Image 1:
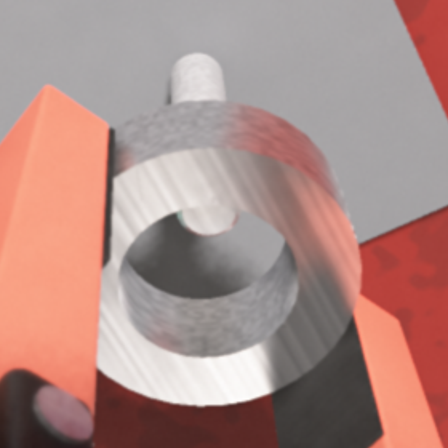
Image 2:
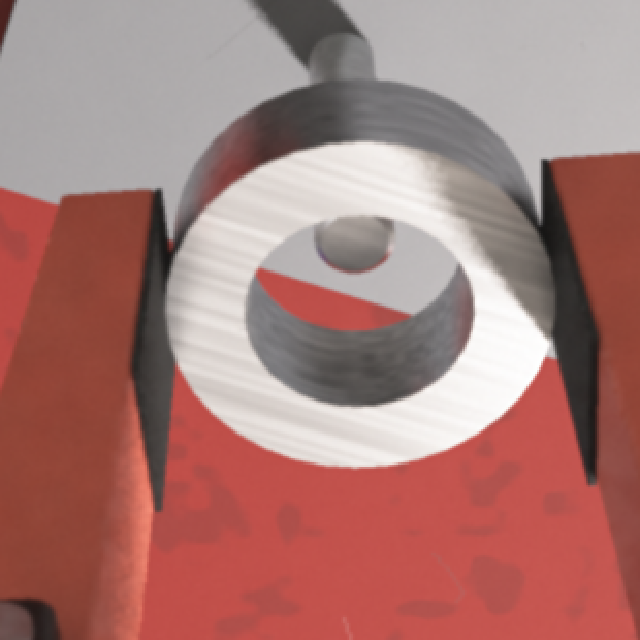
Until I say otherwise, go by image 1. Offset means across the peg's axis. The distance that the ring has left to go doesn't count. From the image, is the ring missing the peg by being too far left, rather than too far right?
Yes

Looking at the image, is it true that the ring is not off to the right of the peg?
Yes

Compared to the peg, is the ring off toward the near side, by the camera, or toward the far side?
Toward the far side, 1.0 mm.

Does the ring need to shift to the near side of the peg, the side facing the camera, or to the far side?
near
